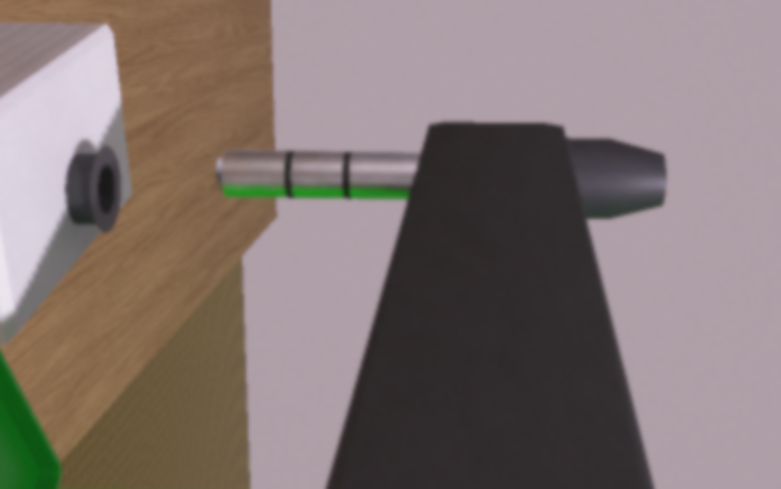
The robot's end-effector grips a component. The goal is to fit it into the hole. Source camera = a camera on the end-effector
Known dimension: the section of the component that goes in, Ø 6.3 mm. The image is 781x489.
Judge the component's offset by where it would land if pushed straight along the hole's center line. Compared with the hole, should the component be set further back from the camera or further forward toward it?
Further forward
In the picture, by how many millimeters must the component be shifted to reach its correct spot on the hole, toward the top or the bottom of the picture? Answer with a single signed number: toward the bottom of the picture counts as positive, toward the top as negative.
+2.3 mm
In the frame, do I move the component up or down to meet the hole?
down
